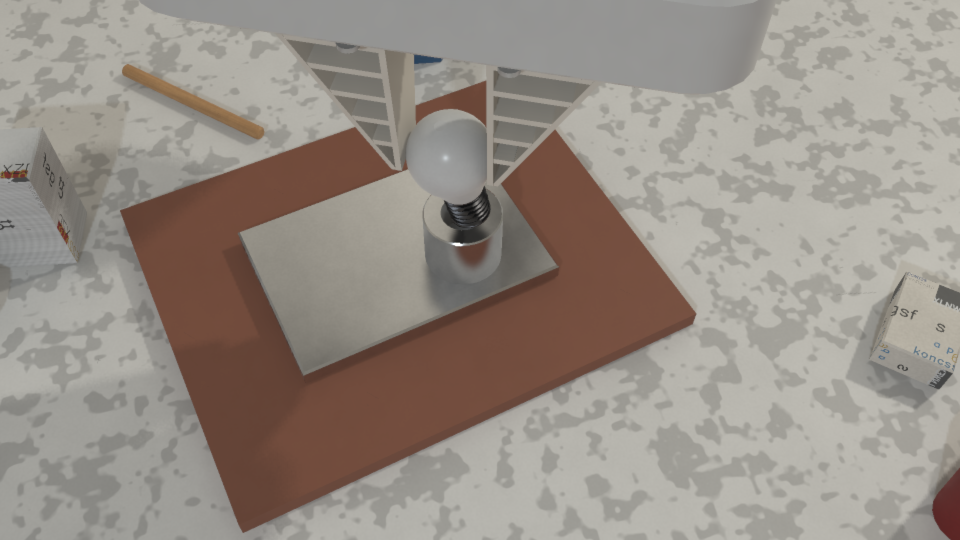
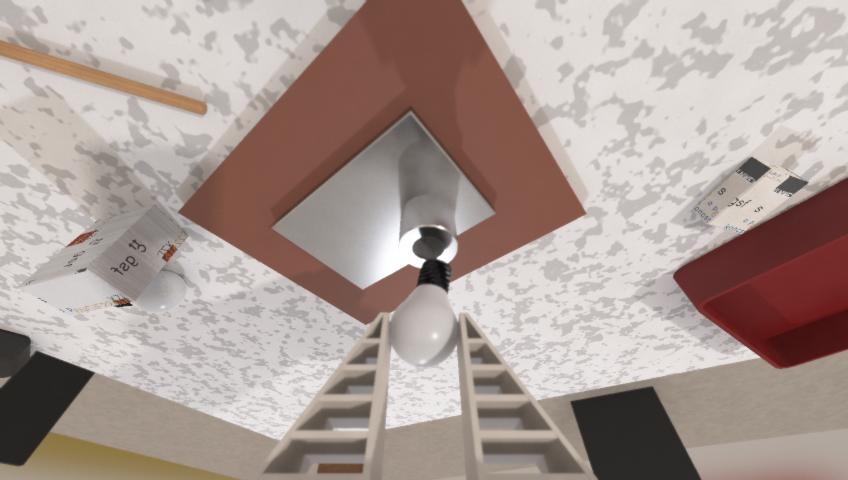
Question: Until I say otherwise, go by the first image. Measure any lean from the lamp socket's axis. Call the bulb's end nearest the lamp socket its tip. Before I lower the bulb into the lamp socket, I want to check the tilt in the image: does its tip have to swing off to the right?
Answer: No

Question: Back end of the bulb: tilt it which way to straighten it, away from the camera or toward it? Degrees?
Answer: Away from the camera, 4°

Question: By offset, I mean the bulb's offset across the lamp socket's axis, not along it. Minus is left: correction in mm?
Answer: -2.3 mm

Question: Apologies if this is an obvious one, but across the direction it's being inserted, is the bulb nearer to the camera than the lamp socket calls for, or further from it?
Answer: nearer
